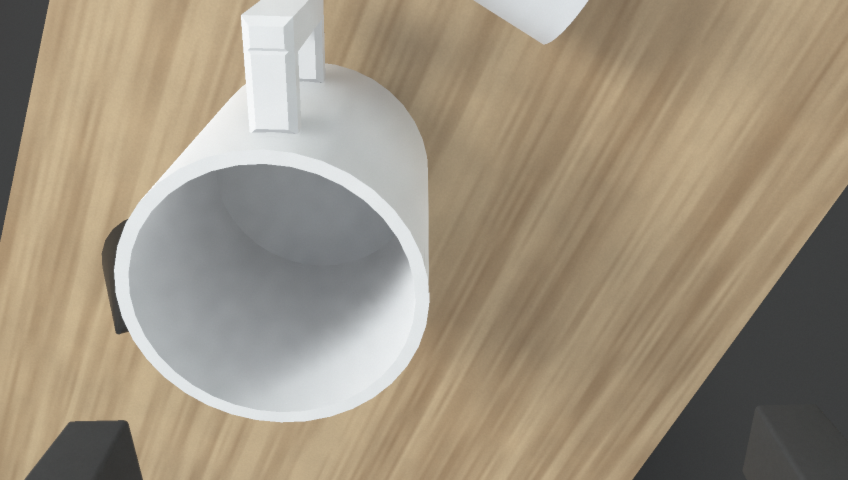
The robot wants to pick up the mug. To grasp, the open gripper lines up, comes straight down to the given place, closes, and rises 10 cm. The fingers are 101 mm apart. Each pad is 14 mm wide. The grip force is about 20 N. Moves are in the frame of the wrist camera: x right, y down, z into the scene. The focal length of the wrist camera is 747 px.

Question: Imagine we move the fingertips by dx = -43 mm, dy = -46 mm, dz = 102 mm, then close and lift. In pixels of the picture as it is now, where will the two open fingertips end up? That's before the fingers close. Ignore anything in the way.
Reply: [125, 205] and [459, 196]

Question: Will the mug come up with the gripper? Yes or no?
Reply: Yes

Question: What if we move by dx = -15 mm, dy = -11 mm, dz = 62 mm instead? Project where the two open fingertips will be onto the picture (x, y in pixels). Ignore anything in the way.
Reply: [170, 340] and [577, 330]
